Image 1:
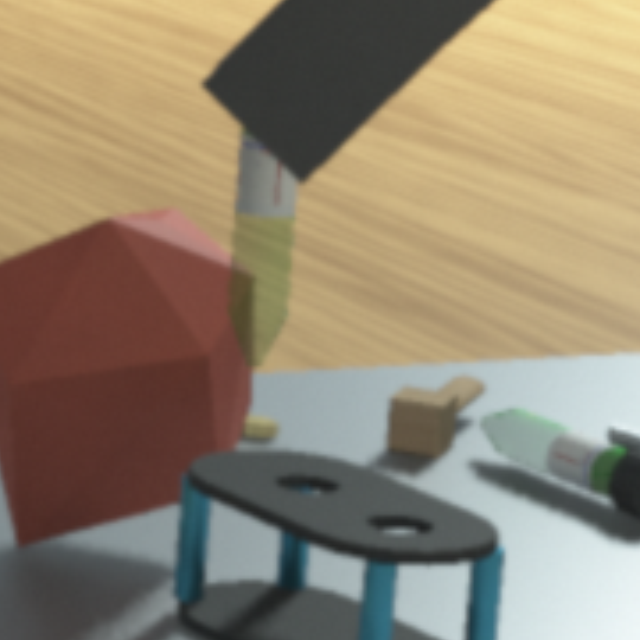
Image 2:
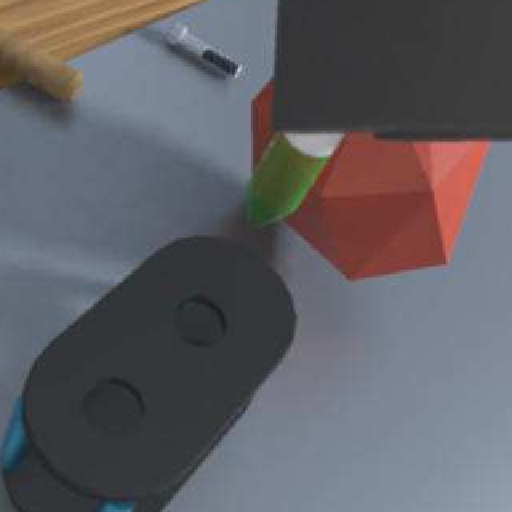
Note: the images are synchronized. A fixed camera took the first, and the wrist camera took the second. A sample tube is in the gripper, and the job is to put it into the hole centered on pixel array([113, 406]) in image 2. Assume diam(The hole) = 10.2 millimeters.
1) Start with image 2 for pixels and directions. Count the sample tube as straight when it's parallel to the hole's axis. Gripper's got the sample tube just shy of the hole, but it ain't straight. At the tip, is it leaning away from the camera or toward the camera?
Toward
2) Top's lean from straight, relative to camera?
2° away from the camera.
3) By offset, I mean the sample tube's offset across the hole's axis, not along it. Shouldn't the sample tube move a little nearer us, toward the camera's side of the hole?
Yes
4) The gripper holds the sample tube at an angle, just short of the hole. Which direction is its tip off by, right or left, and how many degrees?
Left, 2 degrees
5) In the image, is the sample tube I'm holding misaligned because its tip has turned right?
No
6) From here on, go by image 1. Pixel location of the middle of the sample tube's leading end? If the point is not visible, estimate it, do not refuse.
(254,365)
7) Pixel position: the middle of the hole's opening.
(400,524)
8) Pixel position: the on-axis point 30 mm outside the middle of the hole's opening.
(417,328)
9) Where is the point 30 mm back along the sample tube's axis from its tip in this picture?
(267,175)
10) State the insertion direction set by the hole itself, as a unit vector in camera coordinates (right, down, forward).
[-0.07, 0.99, 0.15]
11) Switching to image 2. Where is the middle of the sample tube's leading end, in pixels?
(254,223)
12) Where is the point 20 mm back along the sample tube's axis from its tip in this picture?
(299,150)
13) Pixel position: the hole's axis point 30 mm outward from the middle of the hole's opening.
(160,311)
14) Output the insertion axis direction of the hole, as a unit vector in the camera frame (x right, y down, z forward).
[-0.35, 0.64, 0.68]
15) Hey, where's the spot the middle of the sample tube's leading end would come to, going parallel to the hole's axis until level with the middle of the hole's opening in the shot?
(226,272)
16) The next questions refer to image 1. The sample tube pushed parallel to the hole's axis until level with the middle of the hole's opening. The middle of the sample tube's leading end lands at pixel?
(245,465)
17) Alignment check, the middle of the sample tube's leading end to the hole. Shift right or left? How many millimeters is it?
Right, 24.2 mm
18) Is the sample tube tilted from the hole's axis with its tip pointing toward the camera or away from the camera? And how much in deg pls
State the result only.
Toward, 3°
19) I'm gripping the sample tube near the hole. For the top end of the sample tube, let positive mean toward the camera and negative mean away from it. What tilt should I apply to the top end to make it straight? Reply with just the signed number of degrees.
3
